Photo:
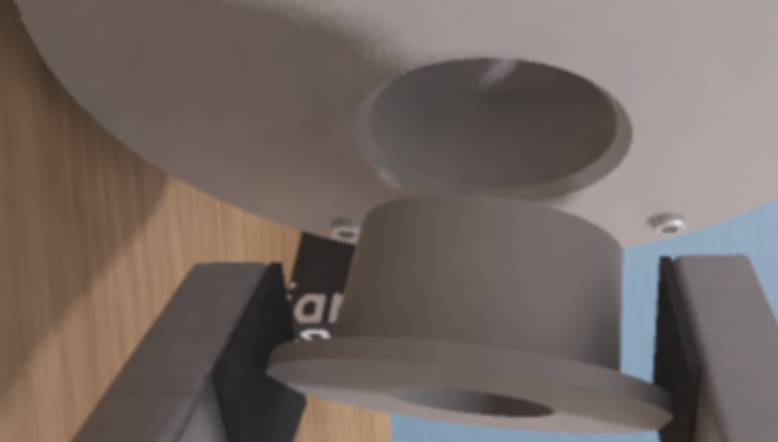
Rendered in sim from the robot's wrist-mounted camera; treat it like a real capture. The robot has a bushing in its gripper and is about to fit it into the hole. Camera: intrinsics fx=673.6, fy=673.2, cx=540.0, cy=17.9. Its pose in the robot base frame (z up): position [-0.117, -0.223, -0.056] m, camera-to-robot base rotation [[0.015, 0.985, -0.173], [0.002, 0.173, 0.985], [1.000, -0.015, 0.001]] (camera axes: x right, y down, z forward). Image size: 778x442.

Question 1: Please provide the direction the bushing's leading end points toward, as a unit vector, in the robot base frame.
[-0.89, 0.45, 0.11]

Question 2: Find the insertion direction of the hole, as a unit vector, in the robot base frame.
[-0.85, 0.52, 0.00]

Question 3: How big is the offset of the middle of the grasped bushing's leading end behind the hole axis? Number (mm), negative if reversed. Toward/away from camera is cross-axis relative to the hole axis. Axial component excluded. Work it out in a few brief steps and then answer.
Leading end at (492, 246), hole at (494, 142)
Gap along the axis ≈ 13.2 mm
Pushed straight in, it lands at (495, 161)
Its miss has a component of 18.5 px away from the viewer
Scale that way ≈ 3.43 px/mm
Offset = 18.5 / 3.43 = 5.4 mm
Answer: 5.4

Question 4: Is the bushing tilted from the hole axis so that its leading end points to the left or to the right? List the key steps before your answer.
Leading end at (492, 246)
10 mm back along its center line: (482, 322)
If it were straight, that would be at (489, 321)
The difference has a component of 7.7 px to the left
At about 7.73 px/mm, that's 7.7 / 7.73 = 1.0 mm
Its tail end leans asin(1.0 / 10) = 6° that way, so its leading end points to the right
Answer: right

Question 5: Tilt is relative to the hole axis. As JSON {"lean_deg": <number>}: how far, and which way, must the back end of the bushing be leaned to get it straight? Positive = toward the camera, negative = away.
{"lean_deg": 5}

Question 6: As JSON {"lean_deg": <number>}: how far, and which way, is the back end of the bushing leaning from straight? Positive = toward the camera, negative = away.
{"lean_deg": -5}

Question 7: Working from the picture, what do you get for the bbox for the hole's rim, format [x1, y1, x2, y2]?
[367, 67, 618, 199]

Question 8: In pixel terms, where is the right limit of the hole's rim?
(617, 145)

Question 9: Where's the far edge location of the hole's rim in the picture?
(492, 199)

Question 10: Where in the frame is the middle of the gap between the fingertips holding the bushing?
(475, 331)

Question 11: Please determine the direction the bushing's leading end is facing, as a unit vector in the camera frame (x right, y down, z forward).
[0.09, -0.79, 0.60]

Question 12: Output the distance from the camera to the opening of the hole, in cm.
10.0 cm

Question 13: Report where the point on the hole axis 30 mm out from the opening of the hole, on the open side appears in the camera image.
(485, 367)

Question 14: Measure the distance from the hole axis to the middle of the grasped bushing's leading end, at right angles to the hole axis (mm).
5.4 mm
